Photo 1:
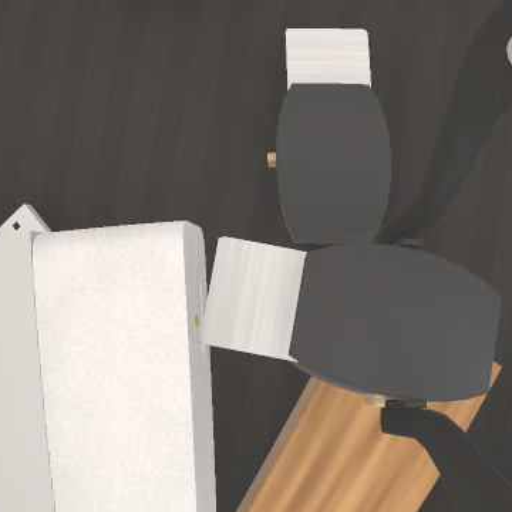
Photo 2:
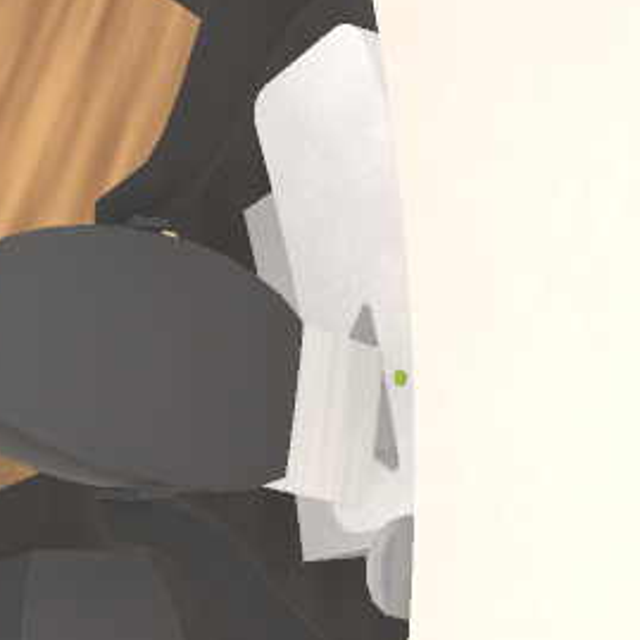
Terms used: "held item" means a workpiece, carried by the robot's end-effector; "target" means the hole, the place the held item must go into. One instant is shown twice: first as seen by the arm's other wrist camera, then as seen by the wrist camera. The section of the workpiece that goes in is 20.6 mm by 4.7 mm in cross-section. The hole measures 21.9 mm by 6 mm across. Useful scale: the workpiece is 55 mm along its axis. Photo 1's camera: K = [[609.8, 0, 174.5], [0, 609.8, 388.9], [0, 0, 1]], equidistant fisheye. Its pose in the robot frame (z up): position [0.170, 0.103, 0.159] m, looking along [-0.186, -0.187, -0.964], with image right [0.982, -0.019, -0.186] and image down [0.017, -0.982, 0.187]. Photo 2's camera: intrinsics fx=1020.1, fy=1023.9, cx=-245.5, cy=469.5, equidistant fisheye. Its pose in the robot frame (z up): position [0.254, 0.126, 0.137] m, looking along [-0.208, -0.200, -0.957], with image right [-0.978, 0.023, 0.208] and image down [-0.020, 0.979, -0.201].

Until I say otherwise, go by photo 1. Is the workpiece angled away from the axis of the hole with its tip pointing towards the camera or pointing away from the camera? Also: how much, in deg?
Towards, 5°

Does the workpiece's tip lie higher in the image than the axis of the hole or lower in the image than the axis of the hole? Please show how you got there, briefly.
Tip at [209, 290], hole at [200, 318]
Gap along the axis ≈ 1.9 mm
Pushed straight in, it lands at [199, 291]
Its miss has a component of 27.8 px up in the image
Scale that way ≈ 5.31 px/mm
Offset = 27.8 / 5.31 = 5.2 mm
Answer: Higher

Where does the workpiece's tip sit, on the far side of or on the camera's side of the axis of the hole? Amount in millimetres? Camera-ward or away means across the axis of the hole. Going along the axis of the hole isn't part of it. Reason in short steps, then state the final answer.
Photo 1: tip at [209, 290], hole at [200, 318]
Photo 2: tip at [365, 429], hole at [368, 390]
Let g be the gap along the axis, d the offset away from photo 1's camera, and s the offset downward in photo 1
s ≈ -5.2 mm
In photo 1 it looks 1.8 mm out along the axis: 0.99 g + 0.15 d = 1.8
In photo 2 it looks 0.2 mm out along the axis: 0.68 g + 0.71 d + 0.18 s = 0.2
Solving: g = 1.8 mm, d = -0.2 mm
Answer: Camera's side, 0.2 mm

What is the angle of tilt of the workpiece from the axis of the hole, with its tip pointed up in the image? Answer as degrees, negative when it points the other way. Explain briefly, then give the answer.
Tip at [209, 290]
50 mm back along its center line: [460, 342]
If it were straight, that would be at [473, 285]
The difference has a component of 57.3 px down in the image
At about 5.25 px/mm, that's 57.3 / 5.25 = 10.9 mm
Its back end leans asin(10.9 / 50) = 13° that way, so its tip points up in the image
Answer: 13

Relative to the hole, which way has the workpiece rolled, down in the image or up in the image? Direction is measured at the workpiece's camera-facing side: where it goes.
Up

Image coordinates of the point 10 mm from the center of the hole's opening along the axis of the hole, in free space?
[254, 316]

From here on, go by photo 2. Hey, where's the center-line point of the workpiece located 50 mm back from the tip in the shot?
[15, 338]

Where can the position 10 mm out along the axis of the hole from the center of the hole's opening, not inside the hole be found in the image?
[315, 388]

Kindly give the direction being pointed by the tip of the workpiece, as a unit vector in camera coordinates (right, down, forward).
[0.98, 0.19, 0.09]

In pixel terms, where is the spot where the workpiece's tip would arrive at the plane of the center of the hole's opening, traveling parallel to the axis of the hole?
[375, 430]
